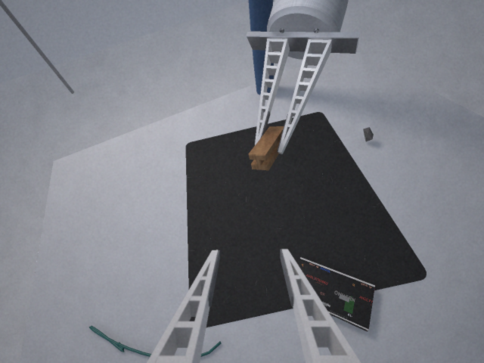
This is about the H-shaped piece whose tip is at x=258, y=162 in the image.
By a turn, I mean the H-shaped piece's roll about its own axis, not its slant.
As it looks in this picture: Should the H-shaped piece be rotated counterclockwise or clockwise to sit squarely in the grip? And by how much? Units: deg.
Clockwise, 11 deg
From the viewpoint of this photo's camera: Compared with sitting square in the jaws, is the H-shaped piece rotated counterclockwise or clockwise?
Counterclockwise
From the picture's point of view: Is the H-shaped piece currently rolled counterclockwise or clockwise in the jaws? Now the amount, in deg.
Counterclockwise, 11 deg
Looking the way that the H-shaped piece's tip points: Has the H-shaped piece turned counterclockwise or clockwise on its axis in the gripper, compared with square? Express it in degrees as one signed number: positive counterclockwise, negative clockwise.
-11
